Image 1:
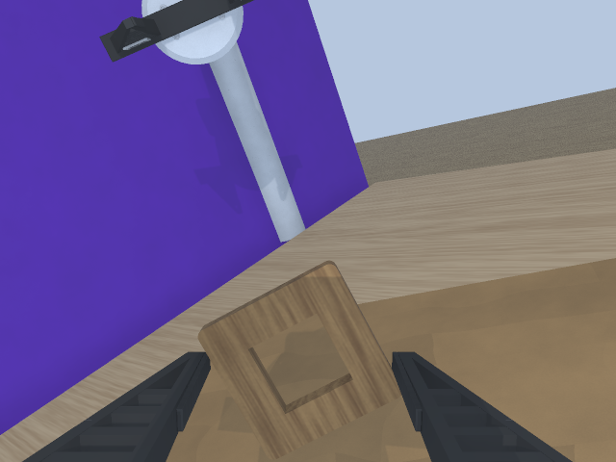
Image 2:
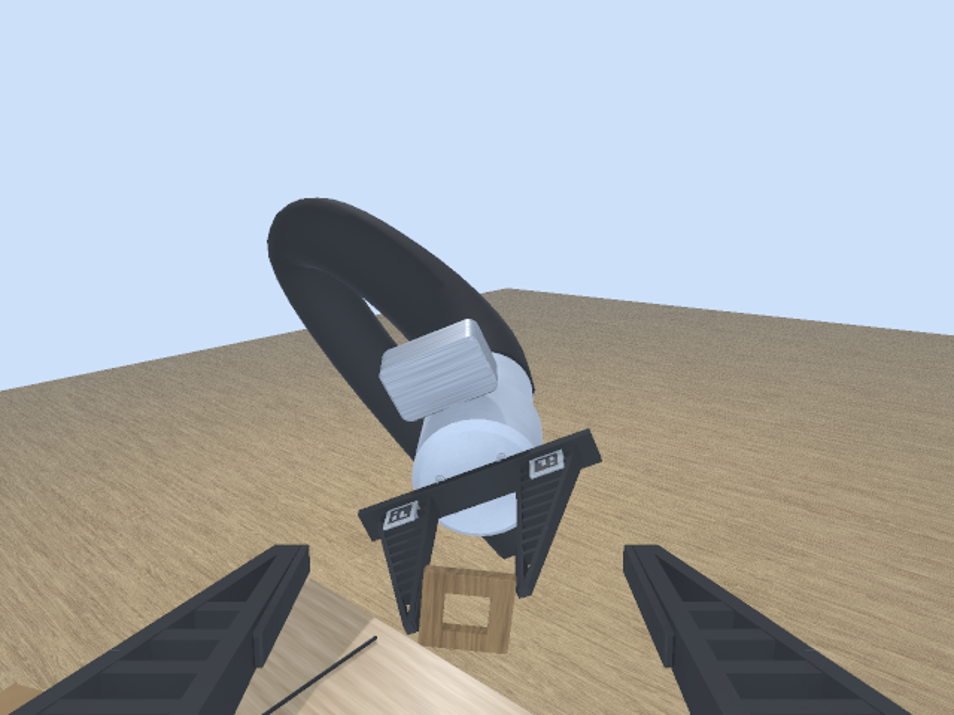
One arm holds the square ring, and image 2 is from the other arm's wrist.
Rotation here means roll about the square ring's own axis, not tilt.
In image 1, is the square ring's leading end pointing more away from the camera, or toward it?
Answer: Away
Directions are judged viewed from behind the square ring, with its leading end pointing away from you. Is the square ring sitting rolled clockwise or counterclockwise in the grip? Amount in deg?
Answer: 28 degrees counterclockwise
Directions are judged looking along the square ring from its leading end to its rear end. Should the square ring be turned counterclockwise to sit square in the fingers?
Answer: Yes
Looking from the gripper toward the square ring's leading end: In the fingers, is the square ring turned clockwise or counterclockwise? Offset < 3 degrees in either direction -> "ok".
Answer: Counterclockwise
